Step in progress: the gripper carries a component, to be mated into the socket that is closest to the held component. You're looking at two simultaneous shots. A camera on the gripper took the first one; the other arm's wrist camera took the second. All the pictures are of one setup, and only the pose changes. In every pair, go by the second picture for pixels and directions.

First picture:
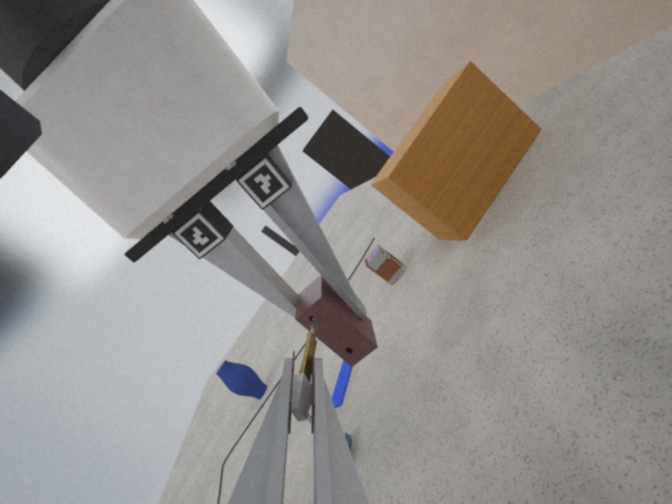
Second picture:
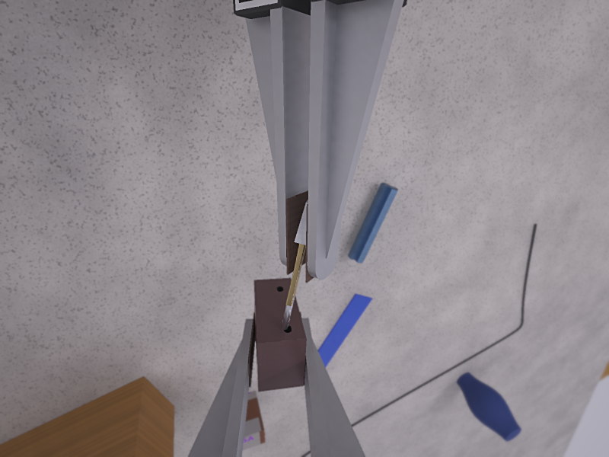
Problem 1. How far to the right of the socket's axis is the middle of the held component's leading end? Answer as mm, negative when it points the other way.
-1.1
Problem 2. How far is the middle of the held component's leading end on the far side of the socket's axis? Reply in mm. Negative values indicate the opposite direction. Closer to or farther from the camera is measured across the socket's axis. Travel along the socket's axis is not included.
0.7
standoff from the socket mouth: 0.4 mm

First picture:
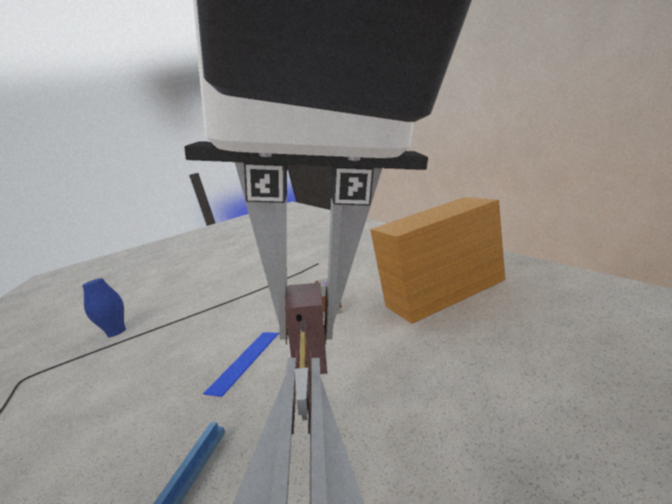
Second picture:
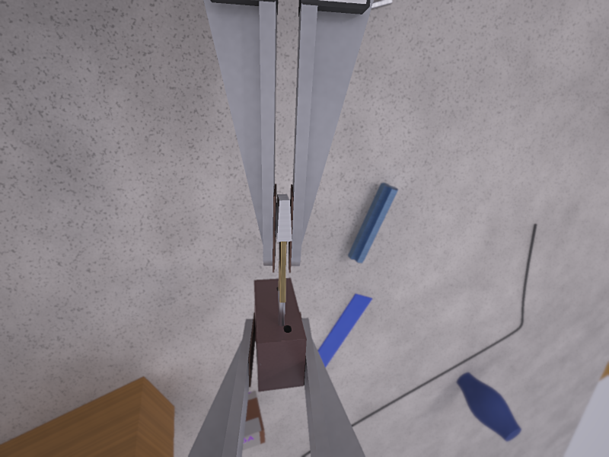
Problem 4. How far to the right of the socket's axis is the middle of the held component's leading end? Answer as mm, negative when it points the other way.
-2.4
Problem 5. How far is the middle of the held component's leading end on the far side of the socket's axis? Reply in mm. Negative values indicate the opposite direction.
2.8
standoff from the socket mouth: 0.2 mm

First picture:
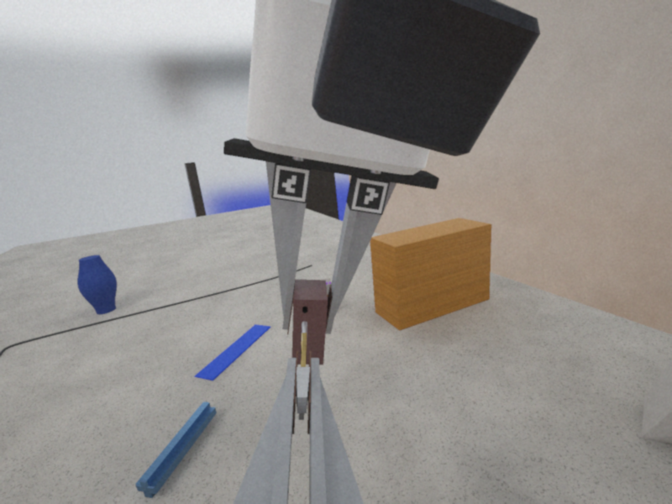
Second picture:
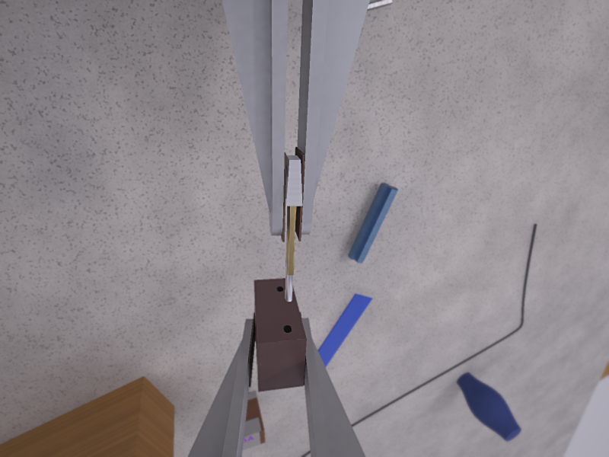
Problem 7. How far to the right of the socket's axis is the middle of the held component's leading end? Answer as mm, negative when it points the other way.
0.0
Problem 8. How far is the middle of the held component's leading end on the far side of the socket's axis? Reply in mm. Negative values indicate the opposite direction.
0.0
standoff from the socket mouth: 13.6 mm
